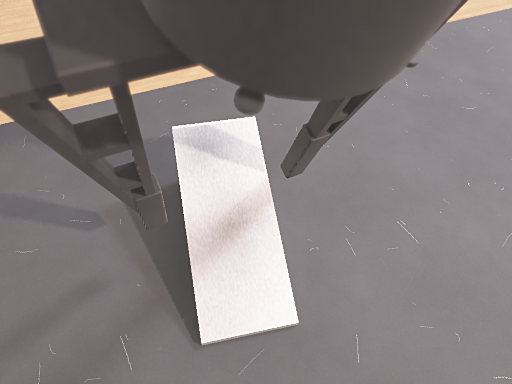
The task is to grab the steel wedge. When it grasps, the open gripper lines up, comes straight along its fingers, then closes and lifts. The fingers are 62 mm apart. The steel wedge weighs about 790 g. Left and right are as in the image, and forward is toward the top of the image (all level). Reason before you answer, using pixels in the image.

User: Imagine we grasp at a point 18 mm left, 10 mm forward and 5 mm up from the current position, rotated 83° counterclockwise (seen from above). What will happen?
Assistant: Open fingertips: (178, 129) and (206, 218)
Their height above the table: 35 mm
Way in: clear.
The fingers overlap it by 9 mm from their tips.
They meet a corner or a slope.
That's too steep for friction to hold.
Answer: It slips out of the fingers as they lift.
